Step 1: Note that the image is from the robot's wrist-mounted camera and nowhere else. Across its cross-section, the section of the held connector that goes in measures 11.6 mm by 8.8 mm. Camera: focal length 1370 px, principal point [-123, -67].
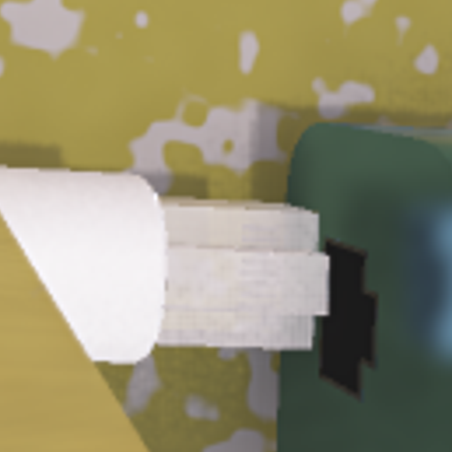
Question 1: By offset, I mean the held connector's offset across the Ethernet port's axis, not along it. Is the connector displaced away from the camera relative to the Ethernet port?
No
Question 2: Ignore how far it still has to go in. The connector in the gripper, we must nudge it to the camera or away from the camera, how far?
Away from the camera, 4 mm.
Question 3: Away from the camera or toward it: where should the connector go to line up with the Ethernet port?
Away from it
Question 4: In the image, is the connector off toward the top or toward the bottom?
Top
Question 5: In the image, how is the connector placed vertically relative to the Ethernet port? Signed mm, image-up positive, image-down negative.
+4 mm
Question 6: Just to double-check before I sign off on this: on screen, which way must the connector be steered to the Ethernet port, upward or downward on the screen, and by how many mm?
Downward, 4 mm
